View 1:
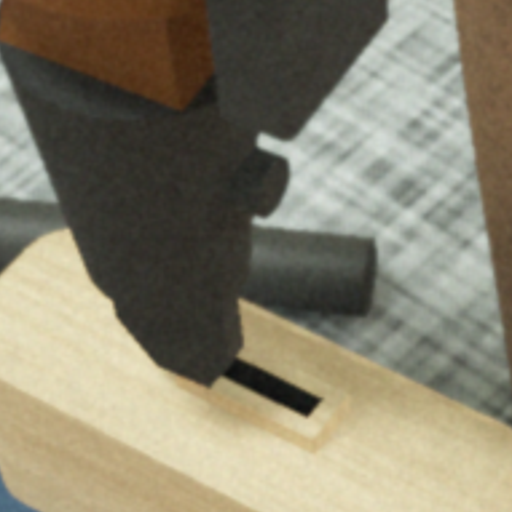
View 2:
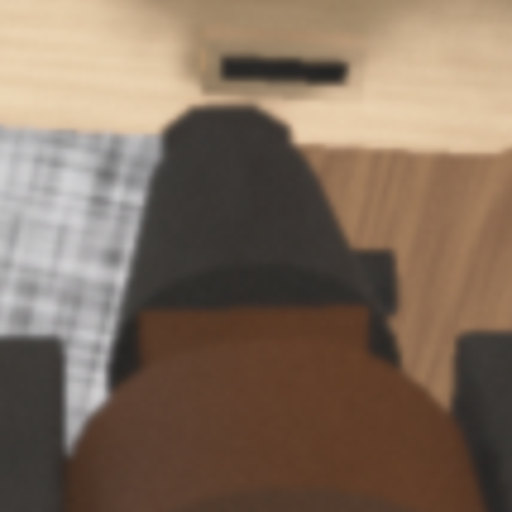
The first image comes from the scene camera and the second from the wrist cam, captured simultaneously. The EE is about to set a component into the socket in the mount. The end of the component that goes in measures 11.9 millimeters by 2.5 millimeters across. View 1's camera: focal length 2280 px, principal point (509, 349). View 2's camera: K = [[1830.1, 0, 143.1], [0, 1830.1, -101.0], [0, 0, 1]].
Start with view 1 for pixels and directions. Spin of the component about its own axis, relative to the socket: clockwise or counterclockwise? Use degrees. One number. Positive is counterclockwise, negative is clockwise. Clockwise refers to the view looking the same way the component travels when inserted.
4.5
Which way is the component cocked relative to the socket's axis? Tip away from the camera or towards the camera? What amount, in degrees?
0.8 degrees away
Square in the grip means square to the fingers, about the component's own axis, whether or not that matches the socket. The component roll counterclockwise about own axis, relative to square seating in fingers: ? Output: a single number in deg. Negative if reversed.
1.0
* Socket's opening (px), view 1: (260, 382)
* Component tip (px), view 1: (186, 373)
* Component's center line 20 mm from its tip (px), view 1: (163, 232)
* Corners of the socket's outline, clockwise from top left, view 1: (215, 345), (324, 398), (307, 419), (198, 365)
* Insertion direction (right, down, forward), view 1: [0.01, 0.61, 0.79]
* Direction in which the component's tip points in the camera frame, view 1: [-0.01, 0.61, 0.80]
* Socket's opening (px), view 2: (284, 70)
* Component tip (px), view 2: (222, 109)
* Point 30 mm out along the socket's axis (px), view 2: (305, 229)
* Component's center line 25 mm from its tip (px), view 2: (238, 243)
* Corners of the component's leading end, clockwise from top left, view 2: (192, 104), (252, 102), (252, 114), (192, 115)
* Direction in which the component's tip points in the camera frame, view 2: [-0.01, -0.33, 0.95]
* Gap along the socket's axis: 1.7 mm
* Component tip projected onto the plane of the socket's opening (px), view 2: (222, 101)
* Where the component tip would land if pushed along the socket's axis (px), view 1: (188, 384)
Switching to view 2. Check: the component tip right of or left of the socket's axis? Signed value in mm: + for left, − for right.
6.1
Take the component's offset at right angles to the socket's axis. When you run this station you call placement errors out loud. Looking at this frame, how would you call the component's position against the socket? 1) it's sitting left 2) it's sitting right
1
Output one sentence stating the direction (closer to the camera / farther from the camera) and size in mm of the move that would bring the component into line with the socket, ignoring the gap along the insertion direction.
Move it 2.6 mm closer to the camera.
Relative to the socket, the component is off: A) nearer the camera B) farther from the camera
B
